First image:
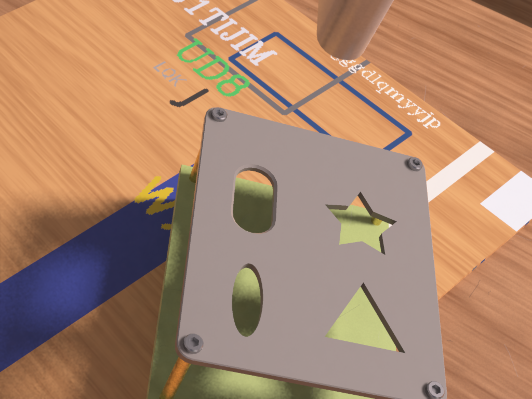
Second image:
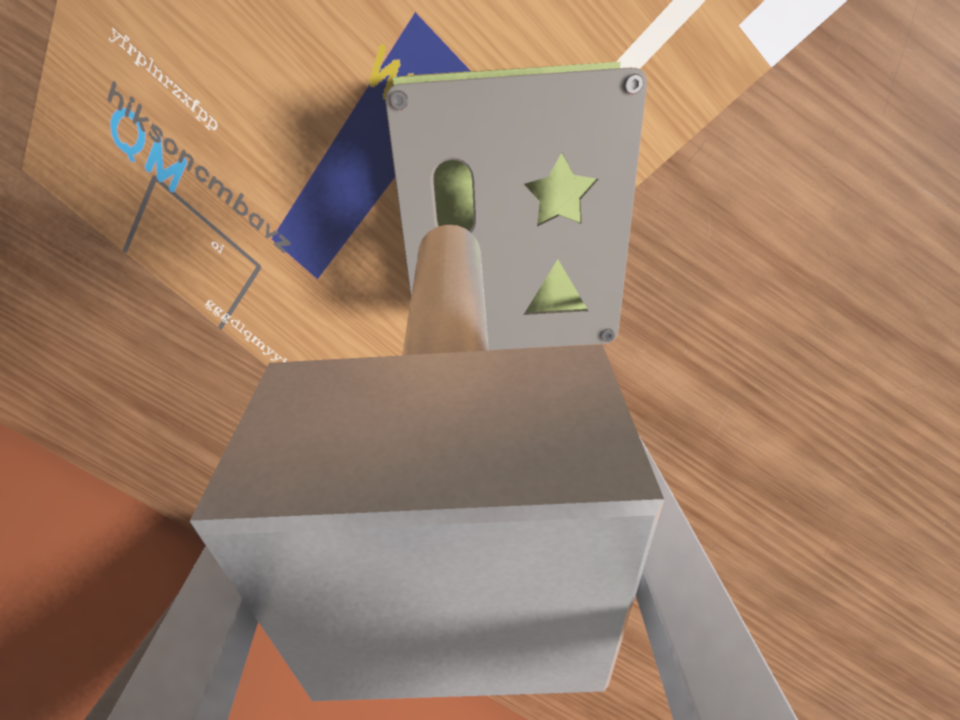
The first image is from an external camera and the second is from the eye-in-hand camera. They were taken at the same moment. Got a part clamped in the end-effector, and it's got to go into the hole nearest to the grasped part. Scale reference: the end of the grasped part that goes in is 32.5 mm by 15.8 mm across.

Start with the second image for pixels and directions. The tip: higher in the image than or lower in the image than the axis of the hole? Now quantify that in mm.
higher, 1 mm
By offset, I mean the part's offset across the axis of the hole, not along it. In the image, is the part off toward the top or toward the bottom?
Top
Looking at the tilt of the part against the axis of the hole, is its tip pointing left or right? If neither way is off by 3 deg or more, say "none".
none
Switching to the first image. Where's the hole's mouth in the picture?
x=254, y=197
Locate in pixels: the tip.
x=340, y=22
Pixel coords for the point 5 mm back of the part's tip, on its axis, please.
x=346, y=11
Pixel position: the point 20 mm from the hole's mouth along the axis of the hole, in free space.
x=270, y=166
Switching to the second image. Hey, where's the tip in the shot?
x=452, y=282
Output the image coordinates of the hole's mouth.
x=453, y=201
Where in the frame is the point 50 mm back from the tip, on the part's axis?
x=449, y=415
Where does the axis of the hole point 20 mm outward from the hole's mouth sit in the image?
x=453, y=213
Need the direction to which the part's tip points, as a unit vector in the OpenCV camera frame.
[-0.01, -0.60, 0.80]
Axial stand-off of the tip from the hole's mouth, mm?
91 mm
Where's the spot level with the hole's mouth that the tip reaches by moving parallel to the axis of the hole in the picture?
x=455, y=198
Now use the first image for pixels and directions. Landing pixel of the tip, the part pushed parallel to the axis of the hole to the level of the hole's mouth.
x=256, y=196
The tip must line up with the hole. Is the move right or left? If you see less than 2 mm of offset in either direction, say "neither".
neither
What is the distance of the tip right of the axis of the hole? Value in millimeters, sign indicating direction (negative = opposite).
0
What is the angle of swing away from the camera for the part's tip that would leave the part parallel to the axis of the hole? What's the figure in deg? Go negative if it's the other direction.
-6
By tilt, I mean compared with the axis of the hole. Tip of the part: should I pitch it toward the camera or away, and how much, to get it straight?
Toward, 6°
